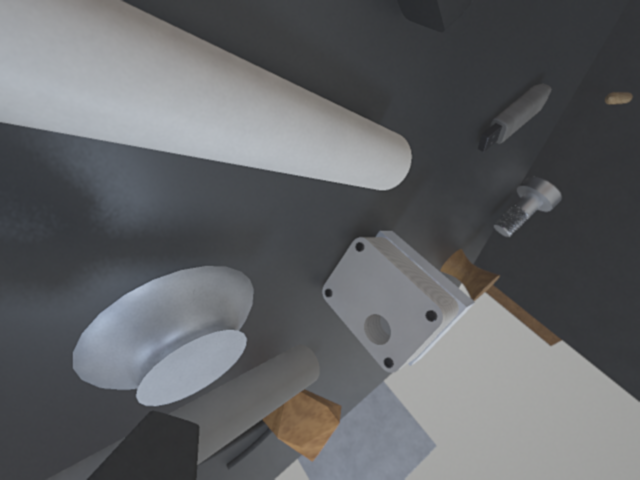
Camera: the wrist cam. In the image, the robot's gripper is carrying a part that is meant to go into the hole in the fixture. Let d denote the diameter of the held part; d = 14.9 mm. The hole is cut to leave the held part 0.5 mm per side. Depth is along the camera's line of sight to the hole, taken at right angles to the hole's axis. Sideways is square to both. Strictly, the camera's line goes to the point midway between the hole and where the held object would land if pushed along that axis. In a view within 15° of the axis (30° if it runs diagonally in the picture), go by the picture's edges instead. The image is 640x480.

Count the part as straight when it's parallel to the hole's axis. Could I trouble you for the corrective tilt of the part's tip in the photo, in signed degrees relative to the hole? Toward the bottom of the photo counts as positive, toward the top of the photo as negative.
+5°

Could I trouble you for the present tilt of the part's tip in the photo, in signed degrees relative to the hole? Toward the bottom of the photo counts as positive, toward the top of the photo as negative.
-5°

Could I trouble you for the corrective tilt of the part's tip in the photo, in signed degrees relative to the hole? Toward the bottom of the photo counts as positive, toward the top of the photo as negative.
+5°
